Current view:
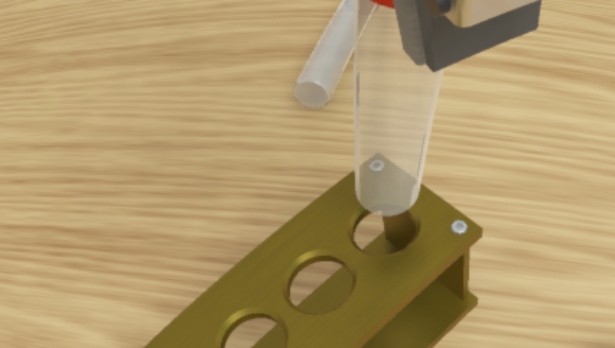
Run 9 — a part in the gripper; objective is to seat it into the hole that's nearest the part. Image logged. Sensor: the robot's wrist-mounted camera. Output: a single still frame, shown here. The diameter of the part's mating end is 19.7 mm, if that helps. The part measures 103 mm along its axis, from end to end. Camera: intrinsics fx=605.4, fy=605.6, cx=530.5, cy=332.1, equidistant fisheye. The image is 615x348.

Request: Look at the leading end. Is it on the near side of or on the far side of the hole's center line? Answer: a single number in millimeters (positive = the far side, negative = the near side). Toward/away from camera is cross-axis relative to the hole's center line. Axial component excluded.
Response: +1
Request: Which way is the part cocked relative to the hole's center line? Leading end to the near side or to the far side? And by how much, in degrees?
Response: Far side, 14°
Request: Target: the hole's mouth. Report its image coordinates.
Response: (383, 226)
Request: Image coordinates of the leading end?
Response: (387, 188)
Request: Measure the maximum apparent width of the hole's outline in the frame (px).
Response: 64 px
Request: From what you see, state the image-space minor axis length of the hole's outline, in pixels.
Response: 51 px
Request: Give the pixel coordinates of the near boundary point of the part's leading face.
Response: (390, 214)
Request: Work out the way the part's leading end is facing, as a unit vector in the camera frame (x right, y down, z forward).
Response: [-0.25, 0.24, 0.94]
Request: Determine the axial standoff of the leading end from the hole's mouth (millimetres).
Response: 18 mm
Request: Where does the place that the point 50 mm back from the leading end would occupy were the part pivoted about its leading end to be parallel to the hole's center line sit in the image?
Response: (372, 57)
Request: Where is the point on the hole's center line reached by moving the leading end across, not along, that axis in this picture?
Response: (378, 191)
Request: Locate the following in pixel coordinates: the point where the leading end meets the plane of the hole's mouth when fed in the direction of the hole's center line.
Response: (391, 222)
